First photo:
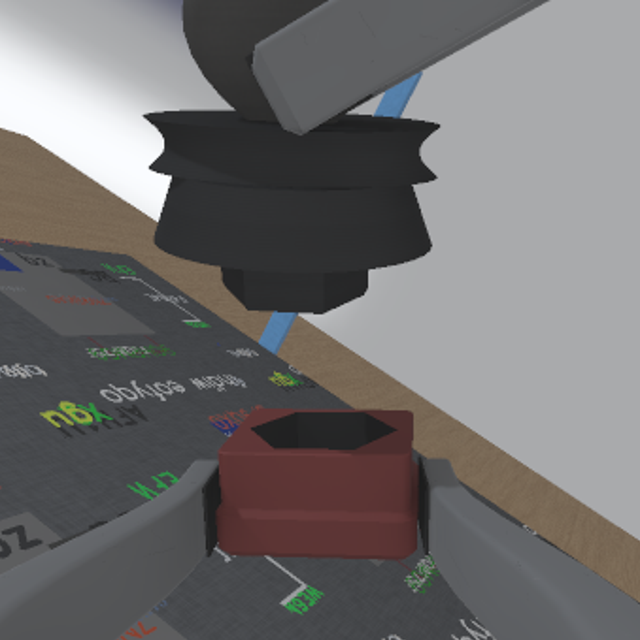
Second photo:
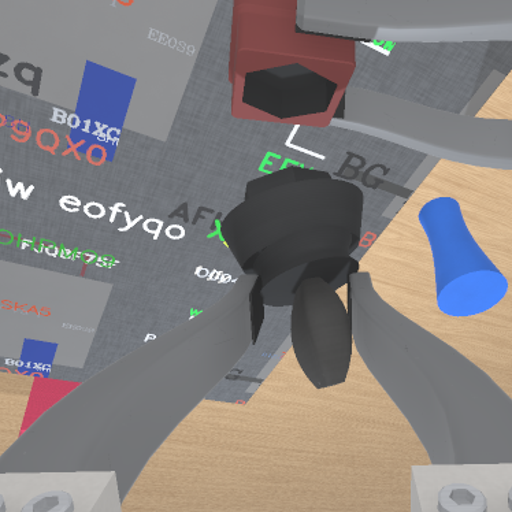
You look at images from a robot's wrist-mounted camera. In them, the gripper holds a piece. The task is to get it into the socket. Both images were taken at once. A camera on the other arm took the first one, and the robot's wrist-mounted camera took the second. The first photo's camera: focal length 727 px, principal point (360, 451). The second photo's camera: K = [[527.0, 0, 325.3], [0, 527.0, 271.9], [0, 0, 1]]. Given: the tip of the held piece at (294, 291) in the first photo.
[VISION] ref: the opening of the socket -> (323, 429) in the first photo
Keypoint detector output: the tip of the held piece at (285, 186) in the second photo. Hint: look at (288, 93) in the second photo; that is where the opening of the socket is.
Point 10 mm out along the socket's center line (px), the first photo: (322, 386)
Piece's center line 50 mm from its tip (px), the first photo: (289, 26)
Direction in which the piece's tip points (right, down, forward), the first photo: [-0.03, 0.86, 0.51]
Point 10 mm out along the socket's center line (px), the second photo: (288, 120)
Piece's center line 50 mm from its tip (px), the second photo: (318, 333)
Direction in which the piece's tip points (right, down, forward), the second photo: [-0.23, -0.95, 0.23]
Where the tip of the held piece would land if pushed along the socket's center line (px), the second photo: (286, 101)
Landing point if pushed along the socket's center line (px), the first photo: (300, 428)

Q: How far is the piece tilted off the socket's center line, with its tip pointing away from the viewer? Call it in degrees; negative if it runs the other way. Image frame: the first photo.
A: 13

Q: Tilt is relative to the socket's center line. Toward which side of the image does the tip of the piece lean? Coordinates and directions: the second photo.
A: Left
